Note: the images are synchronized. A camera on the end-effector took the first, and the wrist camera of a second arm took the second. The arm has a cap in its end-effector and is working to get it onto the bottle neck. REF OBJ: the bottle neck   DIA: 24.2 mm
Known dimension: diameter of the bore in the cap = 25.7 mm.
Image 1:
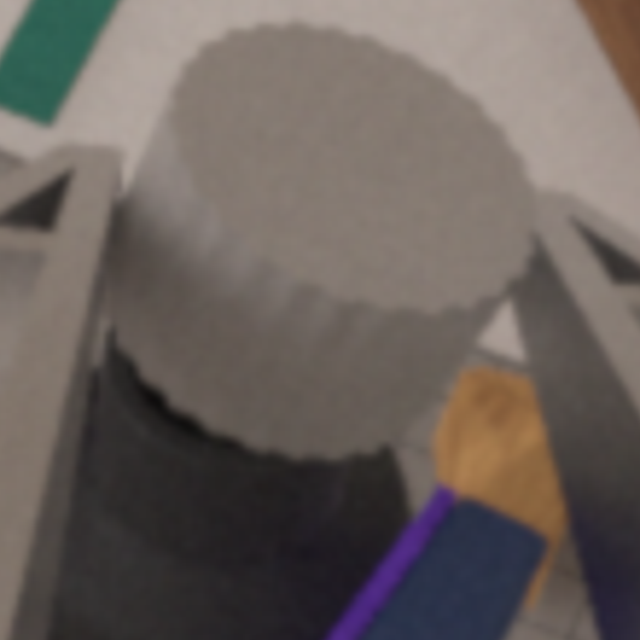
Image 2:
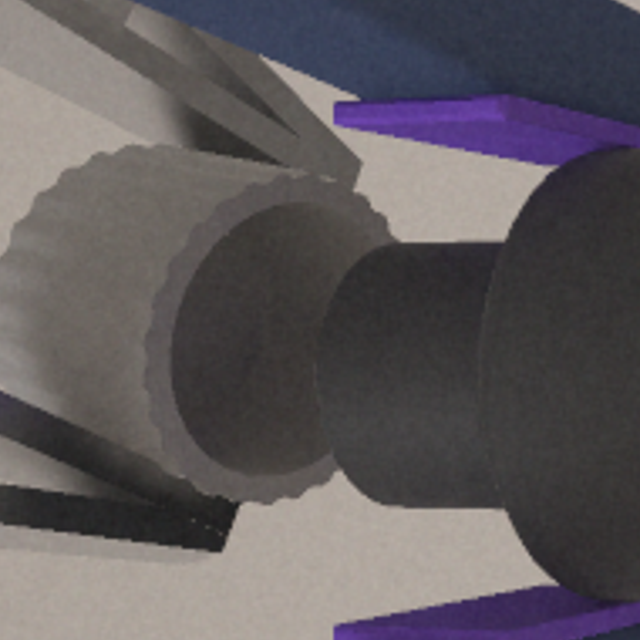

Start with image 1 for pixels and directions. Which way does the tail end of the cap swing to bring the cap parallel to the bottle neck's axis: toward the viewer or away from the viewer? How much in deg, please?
Toward, 2°
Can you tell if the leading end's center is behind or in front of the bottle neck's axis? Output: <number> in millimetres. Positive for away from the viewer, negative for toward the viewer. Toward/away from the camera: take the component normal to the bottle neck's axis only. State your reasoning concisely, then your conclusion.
Image 1: leading end at (276, 308), bottle neck at (238, 359)
Image 2: leading end at (289, 340), bottle neck at (400, 375)
Let g be the gap along the axis, d the offset away from image 1's camera, and s the offset to the right in image 1
s ≈ 2.4 mm
In image 1 it looks 4.8 mm out along the axis: 0.64 g + 0.77 d - 0.01 s = 4.8
In image 2 it looks 9.4 mm out along the axis: 0.82 g - 0.53 d - 0.23 s = 9.4
Solving: g = 10.5 mm, d = -2.5 mm
Final answer: -2.5
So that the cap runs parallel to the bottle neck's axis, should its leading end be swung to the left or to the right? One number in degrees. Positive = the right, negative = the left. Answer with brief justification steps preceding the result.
Leading end at (276, 308)
10 mm back along its center line: (319, 230)
If it were straight, that would be at (292, 227)
The difference has a component of 27.5 px to the right
At about 12.49 px/mm, that's 27.5 / 12.49 = 2.2 mm
Its tail end leans asin(2.2 / 10) = 13° that way, so its leading end points to the left
Final answer: 13
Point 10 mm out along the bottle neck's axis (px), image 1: (251, 285)
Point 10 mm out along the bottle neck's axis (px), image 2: (304, 375)
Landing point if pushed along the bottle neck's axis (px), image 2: (390, 340)
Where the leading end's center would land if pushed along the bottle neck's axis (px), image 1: (260, 385)
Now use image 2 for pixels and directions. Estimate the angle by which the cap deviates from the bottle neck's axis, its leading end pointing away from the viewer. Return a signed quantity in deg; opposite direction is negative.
-7
